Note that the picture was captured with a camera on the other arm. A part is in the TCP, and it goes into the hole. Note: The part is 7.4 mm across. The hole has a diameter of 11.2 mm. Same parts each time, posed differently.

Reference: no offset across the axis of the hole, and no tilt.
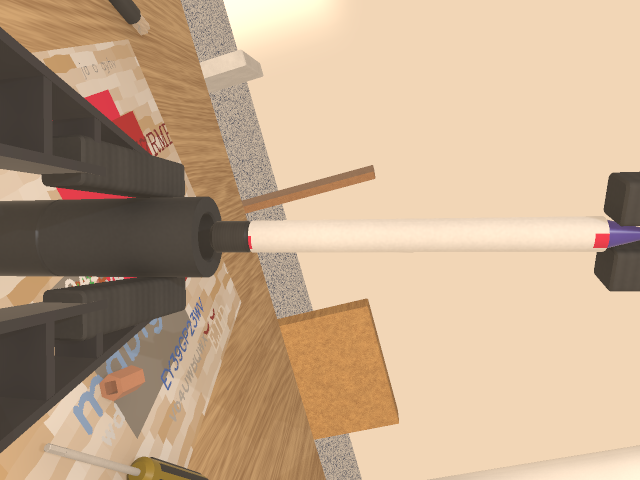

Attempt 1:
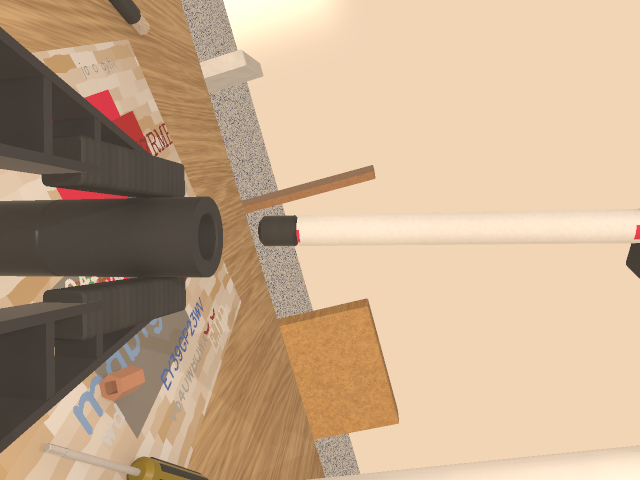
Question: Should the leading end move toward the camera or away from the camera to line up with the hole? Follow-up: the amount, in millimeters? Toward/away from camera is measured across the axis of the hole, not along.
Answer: 5.5 mm toward
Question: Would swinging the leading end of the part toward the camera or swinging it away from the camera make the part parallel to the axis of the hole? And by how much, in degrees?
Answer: 0 degrees
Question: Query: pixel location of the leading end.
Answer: (261, 231)
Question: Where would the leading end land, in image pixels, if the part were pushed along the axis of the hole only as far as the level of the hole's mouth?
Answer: (217, 231)
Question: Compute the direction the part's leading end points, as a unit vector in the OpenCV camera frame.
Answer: [-0.99, 0.01, 0.16]

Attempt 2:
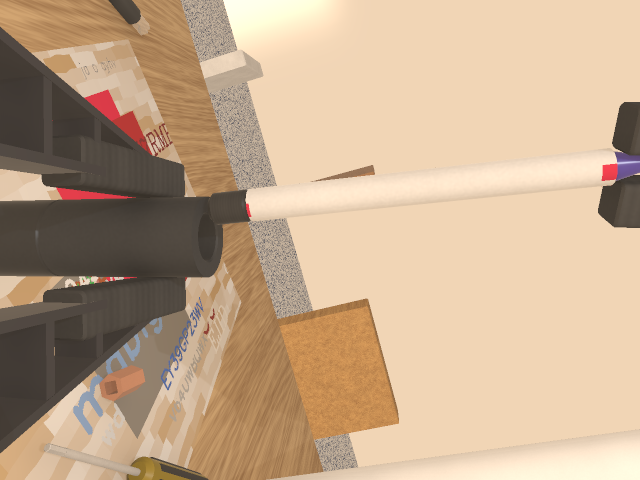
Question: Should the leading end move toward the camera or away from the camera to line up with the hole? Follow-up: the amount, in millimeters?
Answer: 1.2 mm away
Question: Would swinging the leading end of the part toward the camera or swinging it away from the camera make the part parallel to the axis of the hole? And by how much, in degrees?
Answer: 2 degrees toward
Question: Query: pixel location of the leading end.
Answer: (212, 209)
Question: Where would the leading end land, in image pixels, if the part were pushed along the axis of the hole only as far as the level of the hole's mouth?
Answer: (205, 209)
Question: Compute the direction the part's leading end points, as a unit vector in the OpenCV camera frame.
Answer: [-0.98, 0.09, 0.19]

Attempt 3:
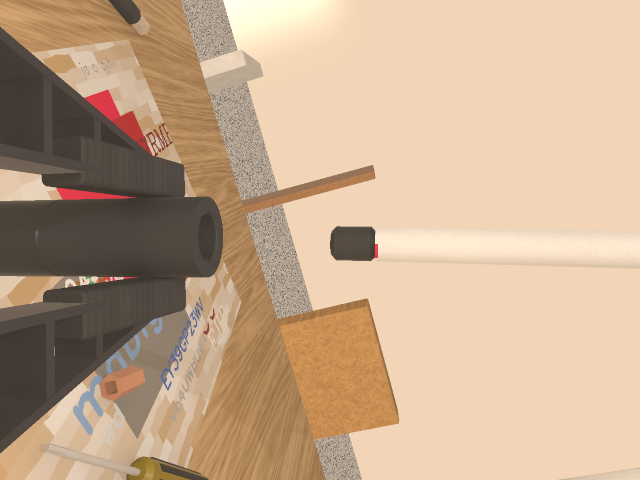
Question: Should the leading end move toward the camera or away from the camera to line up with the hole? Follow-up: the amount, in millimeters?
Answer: 3.9 mm away
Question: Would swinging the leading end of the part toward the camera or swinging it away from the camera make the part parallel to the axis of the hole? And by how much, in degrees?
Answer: 1 degree toward
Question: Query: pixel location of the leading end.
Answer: (332, 243)
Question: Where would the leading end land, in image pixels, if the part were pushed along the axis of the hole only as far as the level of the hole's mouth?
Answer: (202, 243)
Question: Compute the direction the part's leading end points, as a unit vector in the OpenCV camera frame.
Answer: [-0.98, -0.02, 0.18]

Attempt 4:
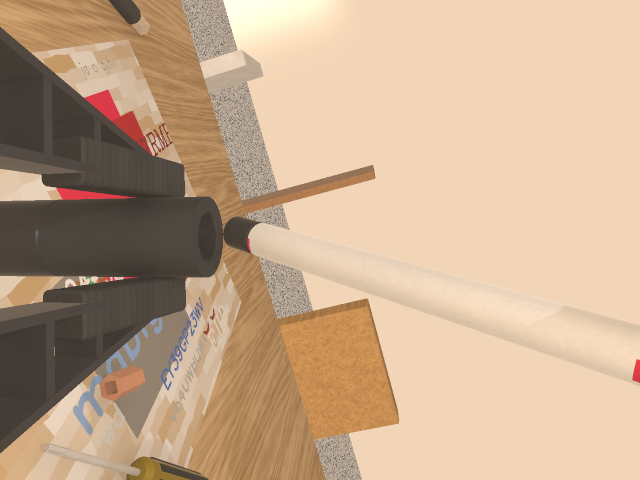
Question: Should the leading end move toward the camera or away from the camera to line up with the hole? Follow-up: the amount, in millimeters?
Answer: 0.7 mm toward
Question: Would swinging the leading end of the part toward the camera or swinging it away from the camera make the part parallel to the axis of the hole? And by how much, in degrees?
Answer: 32 degrees toward
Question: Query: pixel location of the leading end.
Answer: (233, 231)
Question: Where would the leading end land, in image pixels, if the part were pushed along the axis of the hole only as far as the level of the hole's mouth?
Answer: (209, 231)
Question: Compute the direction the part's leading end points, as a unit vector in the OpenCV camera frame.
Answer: [-0.75, -0.20, 0.64]

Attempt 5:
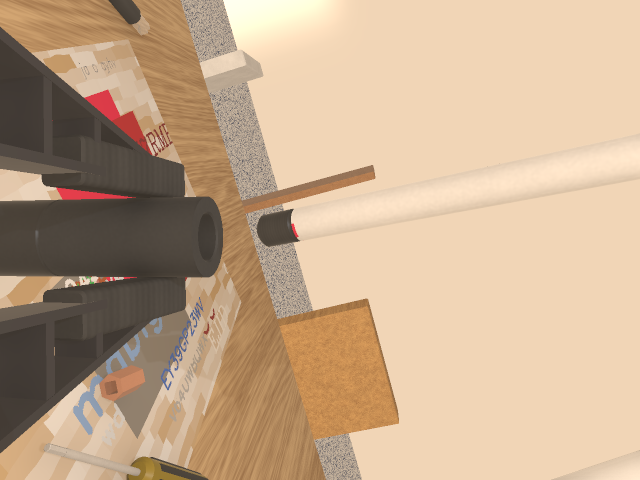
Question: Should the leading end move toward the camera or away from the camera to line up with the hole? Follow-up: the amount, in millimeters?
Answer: 1.0 mm away
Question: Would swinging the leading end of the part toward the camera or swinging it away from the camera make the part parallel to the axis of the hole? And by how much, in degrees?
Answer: 16 degrees toward
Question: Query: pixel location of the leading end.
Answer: (263, 231)
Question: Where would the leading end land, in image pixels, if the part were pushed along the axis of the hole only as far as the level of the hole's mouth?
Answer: (206, 232)
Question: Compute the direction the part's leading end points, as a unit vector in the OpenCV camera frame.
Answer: [-0.89, 0.16, 0.43]
